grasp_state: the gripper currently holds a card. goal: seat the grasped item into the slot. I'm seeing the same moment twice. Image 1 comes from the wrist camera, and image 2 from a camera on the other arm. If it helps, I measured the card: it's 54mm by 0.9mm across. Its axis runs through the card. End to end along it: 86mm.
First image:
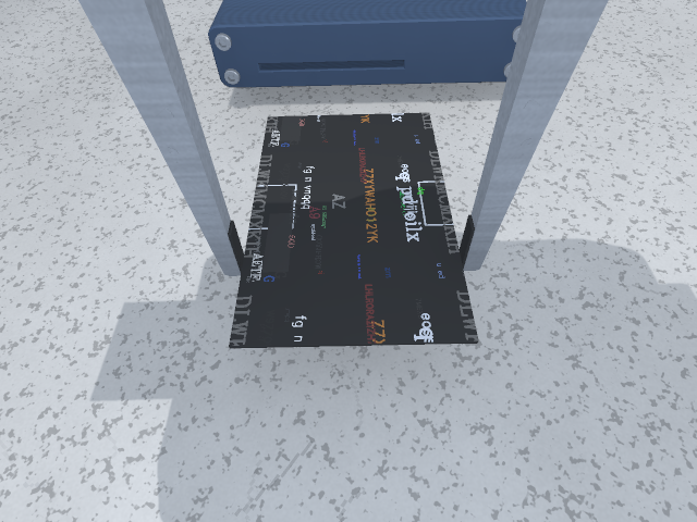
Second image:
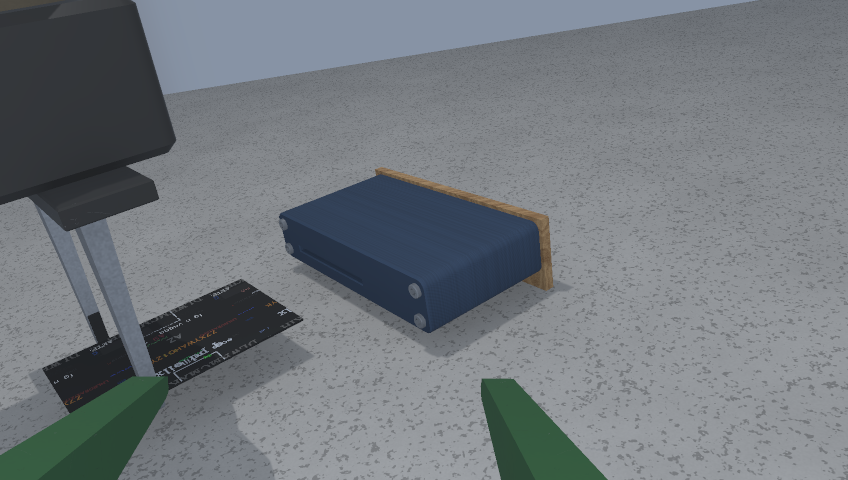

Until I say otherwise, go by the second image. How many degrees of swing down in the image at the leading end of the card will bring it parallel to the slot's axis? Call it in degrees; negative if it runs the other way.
1
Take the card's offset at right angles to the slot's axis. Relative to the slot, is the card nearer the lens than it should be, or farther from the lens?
Nearer
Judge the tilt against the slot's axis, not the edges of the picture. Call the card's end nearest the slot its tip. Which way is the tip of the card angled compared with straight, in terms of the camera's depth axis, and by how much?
Away from the camera, 2°
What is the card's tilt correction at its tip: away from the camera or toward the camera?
The tip needs 2° toward the camera.
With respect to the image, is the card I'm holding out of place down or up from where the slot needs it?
down
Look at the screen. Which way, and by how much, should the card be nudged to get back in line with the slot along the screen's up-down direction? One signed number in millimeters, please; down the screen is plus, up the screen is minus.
-3 mm
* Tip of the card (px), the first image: x=348, y=115
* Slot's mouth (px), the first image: x=330, y=66
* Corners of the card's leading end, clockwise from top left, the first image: x=271, y=116, x=425, y=112, x=424, y=114, x=272, y=118
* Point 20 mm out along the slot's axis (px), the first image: x=327, y=95
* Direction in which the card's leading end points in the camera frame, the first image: [-0.01, -0.78, 0.62]
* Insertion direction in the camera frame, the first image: [0.03, -0.78, 0.62]
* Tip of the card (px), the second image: x=270, y=297
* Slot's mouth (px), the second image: x=328, y=264
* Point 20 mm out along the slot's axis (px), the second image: x=291, y=281
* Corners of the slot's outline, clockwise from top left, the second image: x=299, y=246, x=361, y=279, x=362, y=284, x=300, y=250
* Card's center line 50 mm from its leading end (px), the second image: x=158, y=352
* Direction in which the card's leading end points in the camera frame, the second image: [0.75, -0.37, 0.55]
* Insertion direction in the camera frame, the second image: [0.77, -0.36, 0.52]
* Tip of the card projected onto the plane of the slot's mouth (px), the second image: x=337, y=267
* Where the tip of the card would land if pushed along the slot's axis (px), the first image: x=350, y=63
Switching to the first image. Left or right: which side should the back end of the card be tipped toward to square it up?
Left
